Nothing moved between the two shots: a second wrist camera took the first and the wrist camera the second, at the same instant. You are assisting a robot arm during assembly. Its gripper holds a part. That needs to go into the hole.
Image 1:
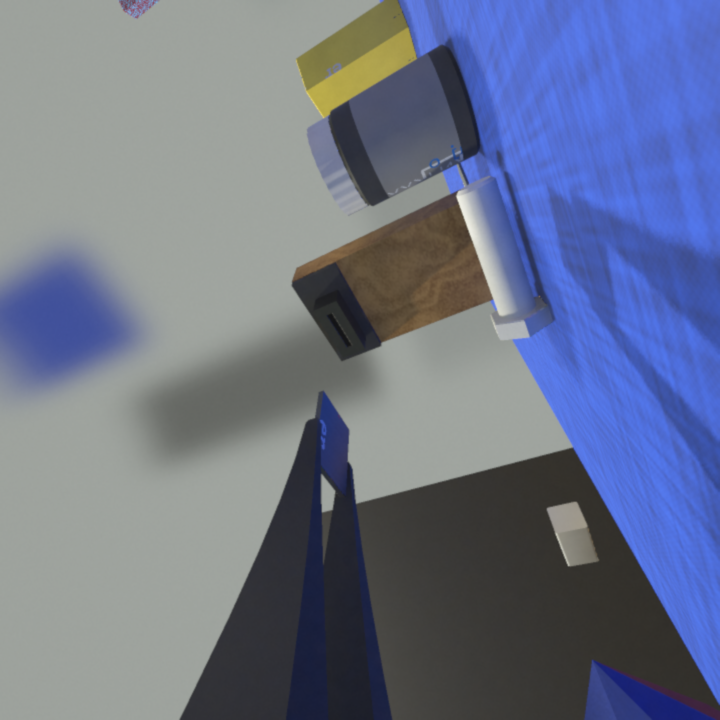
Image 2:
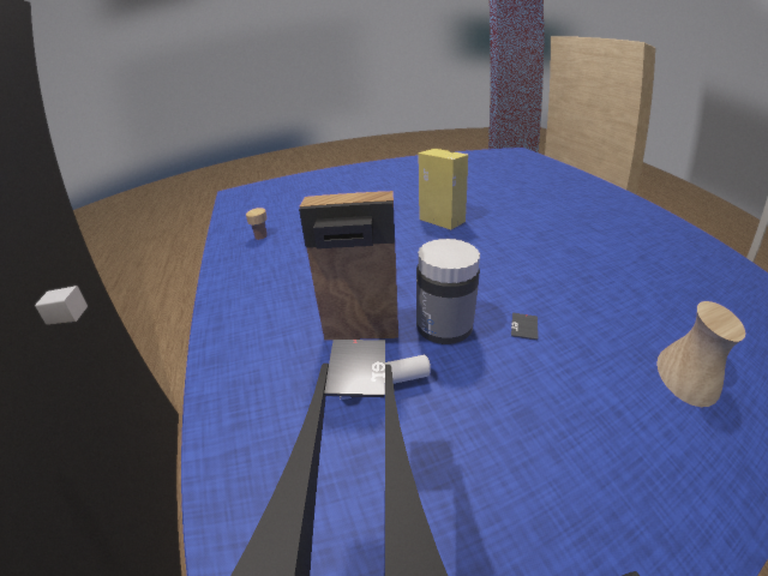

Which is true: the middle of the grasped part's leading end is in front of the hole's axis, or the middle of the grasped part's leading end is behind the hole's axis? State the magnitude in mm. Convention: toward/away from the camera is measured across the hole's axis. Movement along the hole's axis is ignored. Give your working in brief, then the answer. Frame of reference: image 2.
Image 2: leading end at [359, 341], hole at [343, 236]
Image 1: leading end at [334, 411], hole at [339, 330]
Let g be the gap along the axis, d the offset away from image 2's camera, and s the offset to the right in image 2
s ≈ 16.6 mm
In image 2 it looks 44.9 mm out along the axis: 0.45 g + 0.89 d - 0.07 s = 44.9
In image 1 it looks 32.2 mm out along the axis: 0.56 g - 0.3 d - 0.77 s = 32.2
Solving: g = 85.0 mm, d = 8.8 mm
So: Behind, 8.8 mm

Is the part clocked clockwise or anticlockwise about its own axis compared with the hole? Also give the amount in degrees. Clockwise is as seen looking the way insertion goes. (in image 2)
Clockwise, 3°

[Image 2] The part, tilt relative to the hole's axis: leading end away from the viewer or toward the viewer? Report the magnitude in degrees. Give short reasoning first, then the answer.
Leading end at [359, 341]
30 mm back along its center line: [354, 391]
If it were straight, that would be at [355, 391]
The difference has a component of 0.3 px away from the viewer
At about 1.56 px/mm, that's 0.3 / 1.56 = 0.2 mm
Its tail end leans asin(0.2 / 30) = 0° that way
So: 0°
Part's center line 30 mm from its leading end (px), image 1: [328, 473]
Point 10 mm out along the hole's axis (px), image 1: [338, 340]
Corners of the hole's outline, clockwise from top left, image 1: [327, 315], [332, 313], [352, 345], [347, 347]
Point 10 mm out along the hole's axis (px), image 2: [341, 243]
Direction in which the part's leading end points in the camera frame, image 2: [0.02, -0.58, 0.81]
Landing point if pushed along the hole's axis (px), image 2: [366, 252]
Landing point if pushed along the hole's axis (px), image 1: [346, 304]
